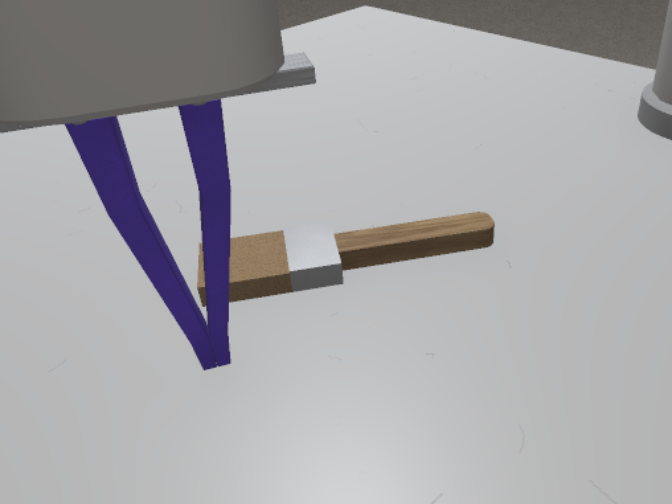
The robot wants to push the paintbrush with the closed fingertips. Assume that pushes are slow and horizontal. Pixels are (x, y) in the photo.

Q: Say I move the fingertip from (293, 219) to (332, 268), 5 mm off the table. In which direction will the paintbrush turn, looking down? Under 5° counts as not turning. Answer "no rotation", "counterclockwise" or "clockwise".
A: counterclockwise
